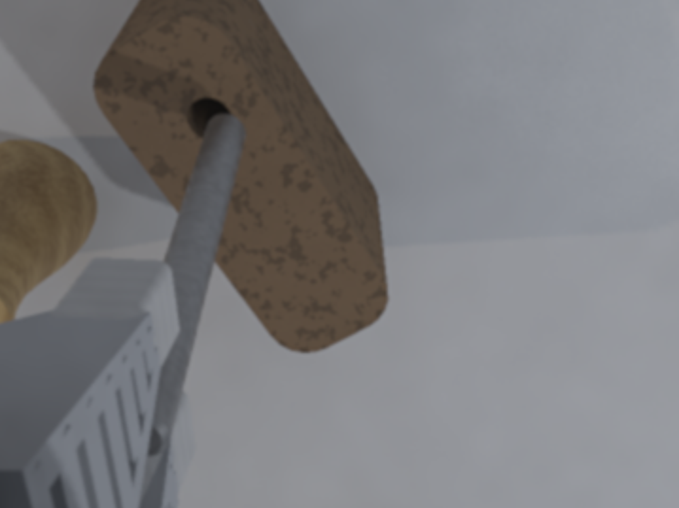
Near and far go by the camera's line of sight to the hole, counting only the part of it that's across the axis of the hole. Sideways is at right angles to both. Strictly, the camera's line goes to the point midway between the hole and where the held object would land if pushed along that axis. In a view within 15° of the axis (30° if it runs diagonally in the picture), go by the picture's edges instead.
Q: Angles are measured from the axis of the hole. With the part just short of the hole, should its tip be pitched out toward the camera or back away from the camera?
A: Back away from the camera
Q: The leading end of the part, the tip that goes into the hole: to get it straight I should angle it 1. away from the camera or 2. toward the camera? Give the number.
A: 1
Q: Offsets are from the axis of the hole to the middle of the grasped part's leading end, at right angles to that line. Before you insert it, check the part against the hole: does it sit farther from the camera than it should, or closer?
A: Closer
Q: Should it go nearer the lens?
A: No
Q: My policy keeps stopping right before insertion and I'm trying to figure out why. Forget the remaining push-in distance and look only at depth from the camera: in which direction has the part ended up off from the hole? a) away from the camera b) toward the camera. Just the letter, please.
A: b
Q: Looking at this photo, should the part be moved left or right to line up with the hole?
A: It should be moved left.
